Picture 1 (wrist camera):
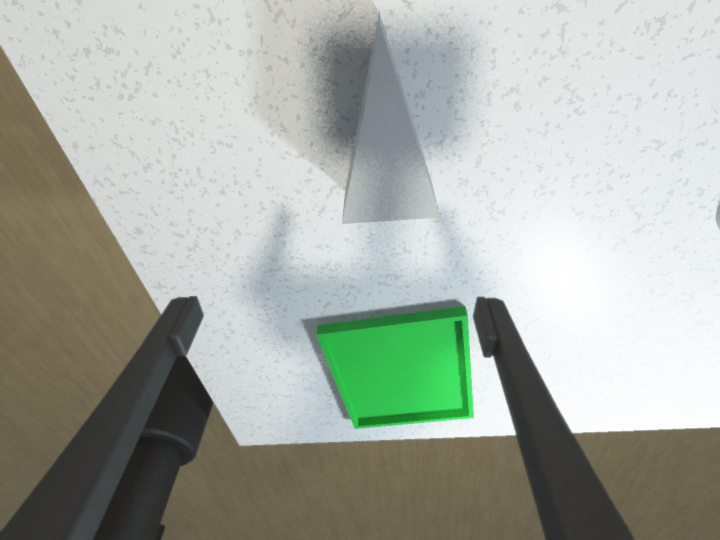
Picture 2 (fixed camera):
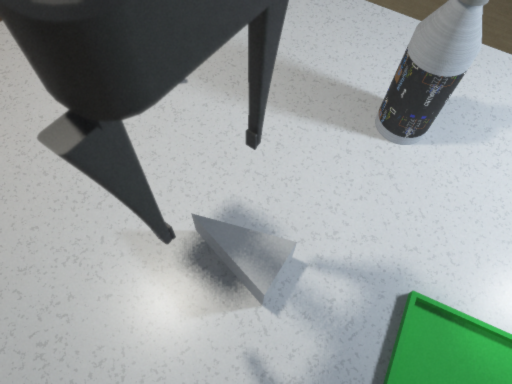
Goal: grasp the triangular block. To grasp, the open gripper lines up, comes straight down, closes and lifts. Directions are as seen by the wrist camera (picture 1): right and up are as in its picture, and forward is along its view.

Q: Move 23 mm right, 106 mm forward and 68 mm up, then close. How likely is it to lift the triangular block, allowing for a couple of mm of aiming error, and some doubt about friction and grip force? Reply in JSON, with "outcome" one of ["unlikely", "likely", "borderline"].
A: {"outcome": "borderline"}

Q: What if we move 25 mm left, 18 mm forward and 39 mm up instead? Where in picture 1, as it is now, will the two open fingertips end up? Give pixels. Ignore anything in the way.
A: (147, 185) and (384, 184)

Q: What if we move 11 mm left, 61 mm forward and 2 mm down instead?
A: (230, 298) and (411, 299)

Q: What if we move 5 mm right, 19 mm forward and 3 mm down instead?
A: (238, 309) and (474, 310)

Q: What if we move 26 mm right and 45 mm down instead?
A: (288, 457) and (562, 460)
